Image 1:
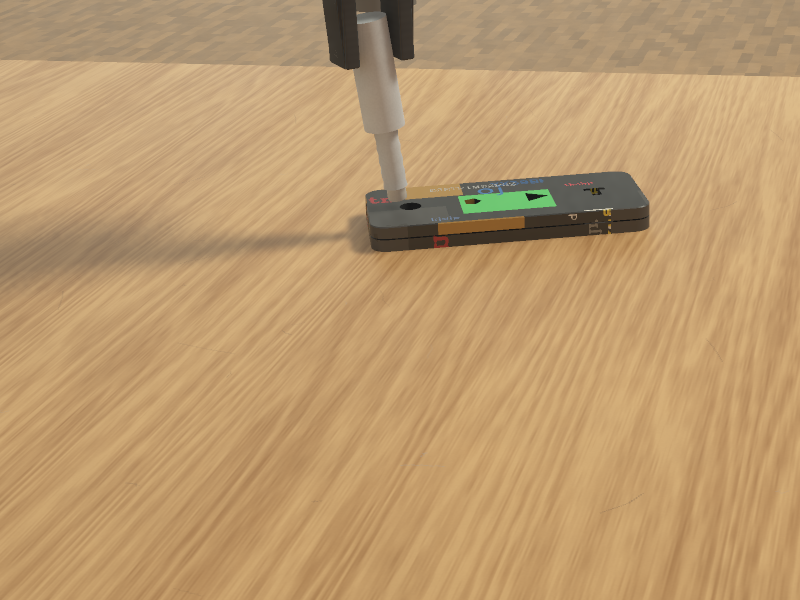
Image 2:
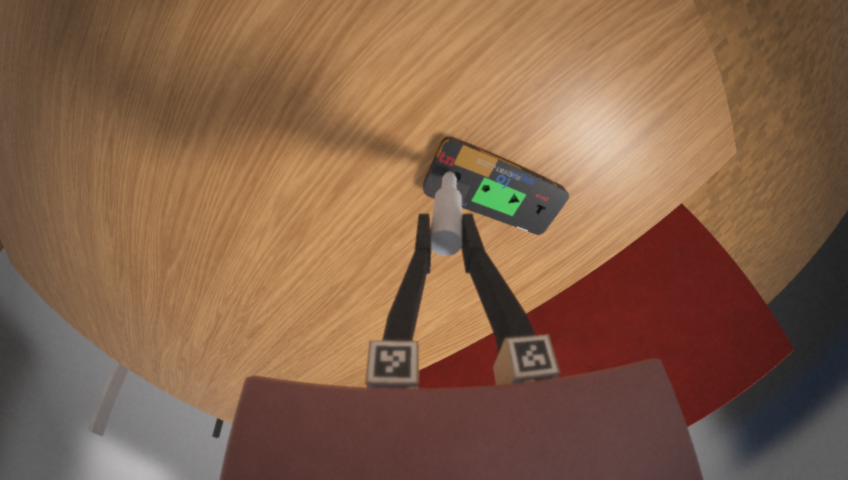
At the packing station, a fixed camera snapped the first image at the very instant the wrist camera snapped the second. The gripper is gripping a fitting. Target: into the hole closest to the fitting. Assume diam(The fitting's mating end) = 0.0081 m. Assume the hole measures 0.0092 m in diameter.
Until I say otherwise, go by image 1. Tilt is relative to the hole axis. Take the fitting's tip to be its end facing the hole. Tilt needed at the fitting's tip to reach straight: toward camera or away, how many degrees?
Toward, 2°
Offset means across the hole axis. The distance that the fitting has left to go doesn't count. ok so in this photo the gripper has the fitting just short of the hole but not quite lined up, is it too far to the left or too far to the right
too far to the left
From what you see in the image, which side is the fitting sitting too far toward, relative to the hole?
The left
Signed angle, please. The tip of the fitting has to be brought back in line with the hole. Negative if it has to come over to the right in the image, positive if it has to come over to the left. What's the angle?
6°
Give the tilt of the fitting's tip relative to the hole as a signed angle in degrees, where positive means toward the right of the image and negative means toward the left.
+6°
